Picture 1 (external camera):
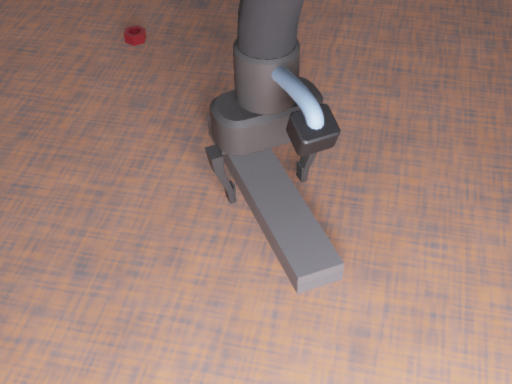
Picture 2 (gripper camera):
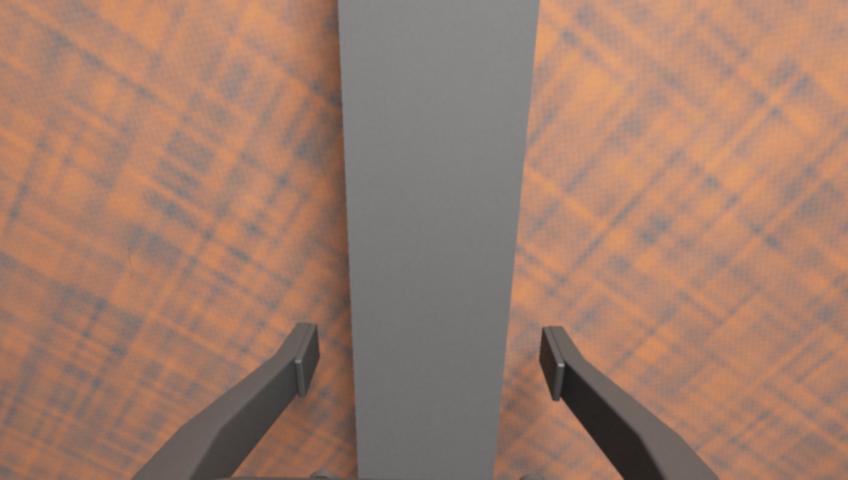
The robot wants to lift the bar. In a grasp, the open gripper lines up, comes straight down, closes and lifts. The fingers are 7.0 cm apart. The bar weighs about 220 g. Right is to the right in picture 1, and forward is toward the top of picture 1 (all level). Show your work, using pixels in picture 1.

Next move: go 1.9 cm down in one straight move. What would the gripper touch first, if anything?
Path of the gripper's tip: [266, 188] to [266, 202]
Height above the table: 1.1 cm to -0.8 cm
After 1.2 cm, a finger hits the table at [302, 190].
Answer: The table
